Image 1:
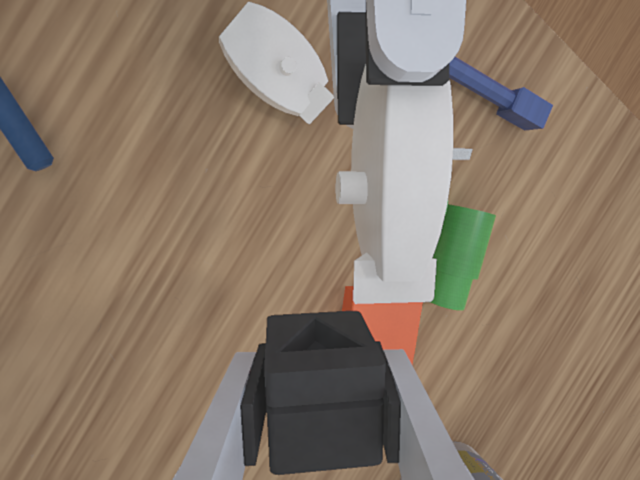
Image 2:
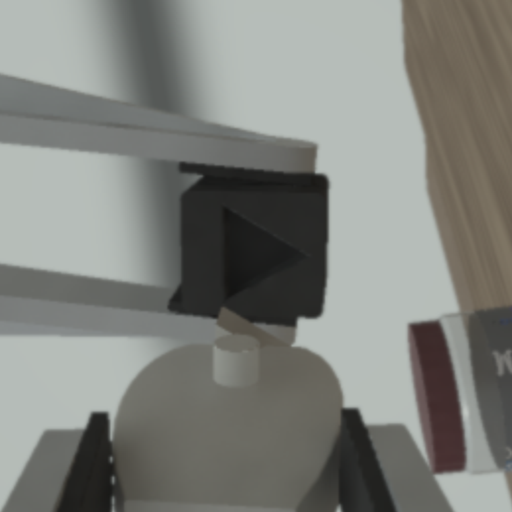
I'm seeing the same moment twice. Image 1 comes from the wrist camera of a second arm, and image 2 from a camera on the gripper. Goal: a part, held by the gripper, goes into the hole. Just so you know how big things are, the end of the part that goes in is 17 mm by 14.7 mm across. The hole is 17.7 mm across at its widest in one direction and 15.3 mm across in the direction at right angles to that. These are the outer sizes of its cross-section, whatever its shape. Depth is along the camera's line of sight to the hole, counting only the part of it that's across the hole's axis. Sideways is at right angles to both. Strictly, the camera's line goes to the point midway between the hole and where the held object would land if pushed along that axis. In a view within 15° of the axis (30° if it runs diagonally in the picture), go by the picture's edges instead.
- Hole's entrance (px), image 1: [319, 336]
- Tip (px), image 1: [387, 295]
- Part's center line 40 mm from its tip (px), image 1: [396, 103]
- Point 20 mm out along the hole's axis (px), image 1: [318, 248]
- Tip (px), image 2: [251, 352]
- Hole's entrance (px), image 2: [251, 255]
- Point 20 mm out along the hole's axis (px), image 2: [235, 287]
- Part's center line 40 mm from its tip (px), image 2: [222, 478]
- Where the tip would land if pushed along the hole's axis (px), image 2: [257, 334]
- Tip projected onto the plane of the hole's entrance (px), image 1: [386, 330]

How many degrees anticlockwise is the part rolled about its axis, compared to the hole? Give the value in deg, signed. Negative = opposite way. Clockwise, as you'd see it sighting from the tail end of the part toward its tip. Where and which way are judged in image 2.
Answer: -0.1

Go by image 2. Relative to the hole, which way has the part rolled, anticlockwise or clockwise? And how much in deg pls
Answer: Clockwise, 0.1 degrees

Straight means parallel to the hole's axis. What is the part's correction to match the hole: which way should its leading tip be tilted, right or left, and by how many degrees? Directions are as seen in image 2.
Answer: Right, 2.4 degrees

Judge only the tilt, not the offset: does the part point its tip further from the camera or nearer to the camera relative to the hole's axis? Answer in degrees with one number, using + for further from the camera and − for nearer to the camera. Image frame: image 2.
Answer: -0.7

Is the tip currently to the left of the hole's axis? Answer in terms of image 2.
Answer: No

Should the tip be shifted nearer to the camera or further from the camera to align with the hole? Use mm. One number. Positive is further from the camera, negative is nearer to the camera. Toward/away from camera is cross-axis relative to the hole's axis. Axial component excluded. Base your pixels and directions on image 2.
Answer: -13.9

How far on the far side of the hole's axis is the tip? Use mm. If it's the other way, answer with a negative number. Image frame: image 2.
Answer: 13.9

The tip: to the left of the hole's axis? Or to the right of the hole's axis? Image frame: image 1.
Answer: Right
